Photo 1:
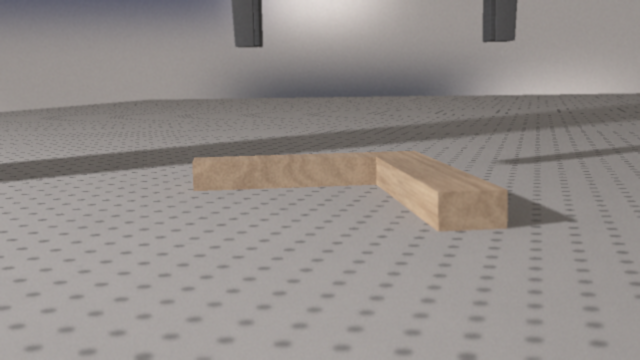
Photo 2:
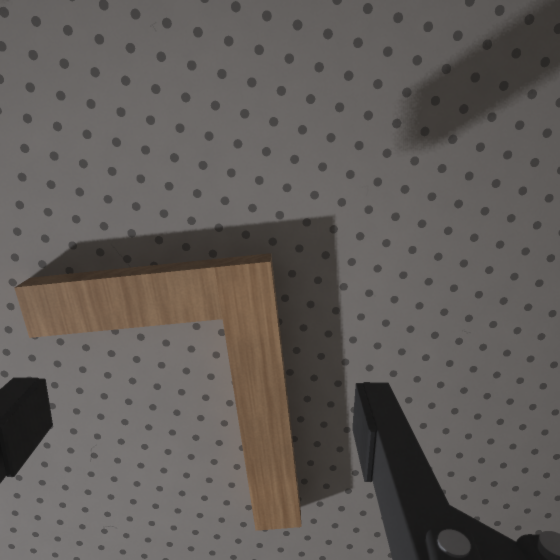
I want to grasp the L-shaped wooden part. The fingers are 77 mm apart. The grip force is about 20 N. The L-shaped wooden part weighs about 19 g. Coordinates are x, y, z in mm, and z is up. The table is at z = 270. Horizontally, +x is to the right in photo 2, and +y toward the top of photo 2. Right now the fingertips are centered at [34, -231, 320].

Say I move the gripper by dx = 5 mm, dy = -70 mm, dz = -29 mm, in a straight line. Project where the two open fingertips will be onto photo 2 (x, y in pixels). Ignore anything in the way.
[130, 524] and [345, 527]

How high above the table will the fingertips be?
20 mm

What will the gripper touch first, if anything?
Nothing

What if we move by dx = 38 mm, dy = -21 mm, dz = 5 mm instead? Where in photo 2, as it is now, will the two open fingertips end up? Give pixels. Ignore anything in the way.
[199, 483] and [499, 487]

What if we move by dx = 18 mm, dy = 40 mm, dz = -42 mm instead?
[150, 215] and [398, 219]

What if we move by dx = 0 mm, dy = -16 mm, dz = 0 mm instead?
[59, 454] and [350, 458]
